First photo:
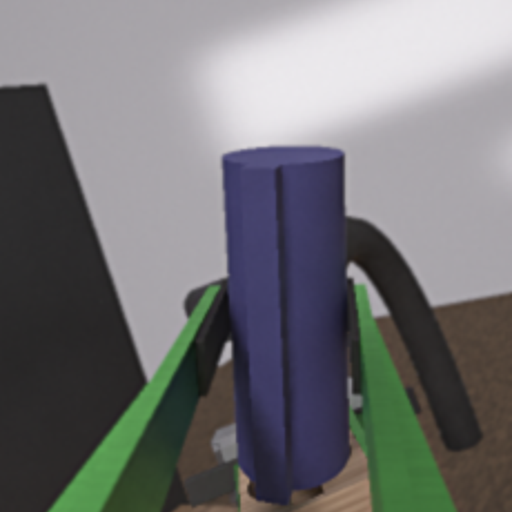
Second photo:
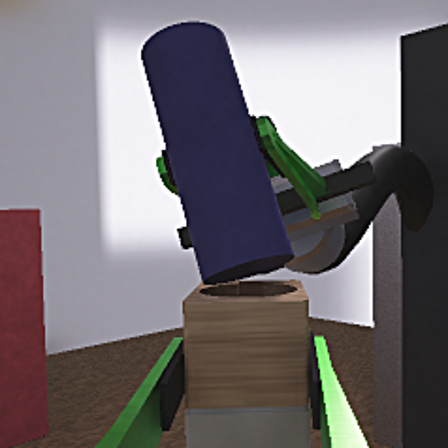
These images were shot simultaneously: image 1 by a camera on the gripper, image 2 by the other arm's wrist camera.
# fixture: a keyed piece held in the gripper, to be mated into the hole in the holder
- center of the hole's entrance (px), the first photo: [299, 467]
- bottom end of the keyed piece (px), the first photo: [293, 452]
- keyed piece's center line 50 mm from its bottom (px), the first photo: [287, 262]
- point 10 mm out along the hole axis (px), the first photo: [286, 430]
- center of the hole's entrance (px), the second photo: [248, 289]
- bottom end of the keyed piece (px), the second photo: [249, 270]
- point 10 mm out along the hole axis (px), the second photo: [248, 255]
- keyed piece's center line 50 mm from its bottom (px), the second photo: [205, 121]
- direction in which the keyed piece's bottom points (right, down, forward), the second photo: [0.29, 0.94, -0.20]
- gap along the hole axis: 5.4 mm
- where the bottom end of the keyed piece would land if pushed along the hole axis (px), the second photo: [249, 288]
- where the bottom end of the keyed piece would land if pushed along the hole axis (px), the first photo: [300, 472]
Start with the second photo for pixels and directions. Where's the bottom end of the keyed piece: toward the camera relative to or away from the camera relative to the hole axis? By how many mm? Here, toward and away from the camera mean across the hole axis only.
away, 3.2 mm
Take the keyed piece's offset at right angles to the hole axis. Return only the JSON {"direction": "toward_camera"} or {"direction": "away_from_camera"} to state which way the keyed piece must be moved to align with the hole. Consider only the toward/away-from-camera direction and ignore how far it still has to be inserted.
{"direction": "toward_camera"}
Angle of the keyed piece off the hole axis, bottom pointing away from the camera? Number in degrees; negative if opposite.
-16
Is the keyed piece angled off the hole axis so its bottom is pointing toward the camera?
yes
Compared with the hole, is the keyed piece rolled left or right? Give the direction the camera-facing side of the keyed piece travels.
left
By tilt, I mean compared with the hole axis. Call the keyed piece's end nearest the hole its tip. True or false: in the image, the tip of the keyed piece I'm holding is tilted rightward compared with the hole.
True
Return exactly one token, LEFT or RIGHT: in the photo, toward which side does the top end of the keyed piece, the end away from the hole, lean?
LEFT
